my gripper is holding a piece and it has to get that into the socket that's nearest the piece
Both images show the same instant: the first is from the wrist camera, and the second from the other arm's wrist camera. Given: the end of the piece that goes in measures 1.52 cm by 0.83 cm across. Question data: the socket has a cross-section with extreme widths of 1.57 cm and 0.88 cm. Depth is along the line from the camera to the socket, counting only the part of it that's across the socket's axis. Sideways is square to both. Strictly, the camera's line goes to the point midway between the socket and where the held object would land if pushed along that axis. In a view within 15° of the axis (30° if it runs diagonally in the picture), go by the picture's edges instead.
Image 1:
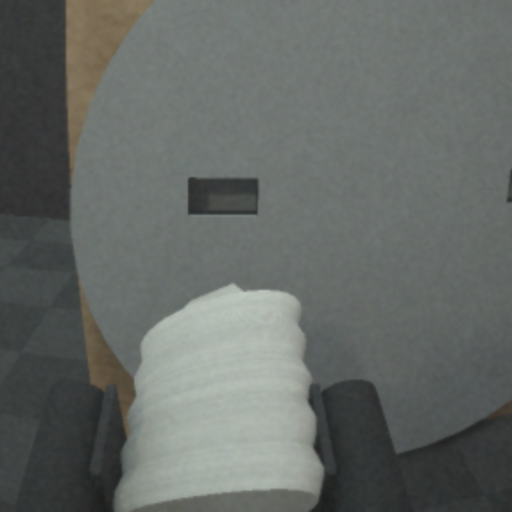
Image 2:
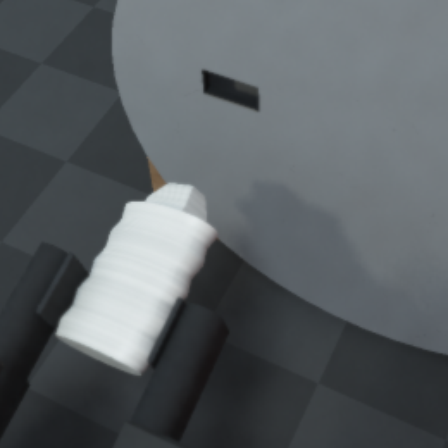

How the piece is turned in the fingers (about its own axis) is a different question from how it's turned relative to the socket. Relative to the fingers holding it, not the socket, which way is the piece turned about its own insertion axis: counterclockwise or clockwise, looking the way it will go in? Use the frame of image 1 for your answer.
Counterclockwise
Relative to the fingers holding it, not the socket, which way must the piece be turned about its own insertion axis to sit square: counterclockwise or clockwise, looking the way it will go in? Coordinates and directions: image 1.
Clockwise
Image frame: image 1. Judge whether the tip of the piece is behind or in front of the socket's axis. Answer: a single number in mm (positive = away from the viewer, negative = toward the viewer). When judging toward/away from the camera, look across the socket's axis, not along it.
14
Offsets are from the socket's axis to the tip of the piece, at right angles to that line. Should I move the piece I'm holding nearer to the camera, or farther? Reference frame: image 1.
I should move it nearer.
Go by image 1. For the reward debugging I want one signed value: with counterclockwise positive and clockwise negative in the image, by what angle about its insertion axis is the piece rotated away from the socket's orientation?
31.0°
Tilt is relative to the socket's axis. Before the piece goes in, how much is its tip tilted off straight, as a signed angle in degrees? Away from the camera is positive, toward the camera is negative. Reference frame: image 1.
-14.2°
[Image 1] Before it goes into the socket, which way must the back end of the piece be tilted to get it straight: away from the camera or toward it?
The back end must be tilted 14.2° toward the camera.
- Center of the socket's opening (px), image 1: [223, 197]
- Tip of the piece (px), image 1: [218, 300]
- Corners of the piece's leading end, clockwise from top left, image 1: [191, 300], [233, 283], [246, 299], [205, 316]
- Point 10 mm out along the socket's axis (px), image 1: [223, 211]
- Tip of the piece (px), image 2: [186, 189]
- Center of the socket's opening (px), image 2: [230, 90]
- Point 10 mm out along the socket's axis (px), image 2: [212, 117]
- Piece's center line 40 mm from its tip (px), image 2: [108, 333]
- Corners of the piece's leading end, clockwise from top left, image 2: [168, 183], [192, 185], [205, 196], [181, 193]
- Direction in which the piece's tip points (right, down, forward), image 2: [0.43, -0.81, 0.39]
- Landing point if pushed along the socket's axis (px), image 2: [229, 125]
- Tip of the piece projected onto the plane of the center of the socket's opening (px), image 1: [219, 251]
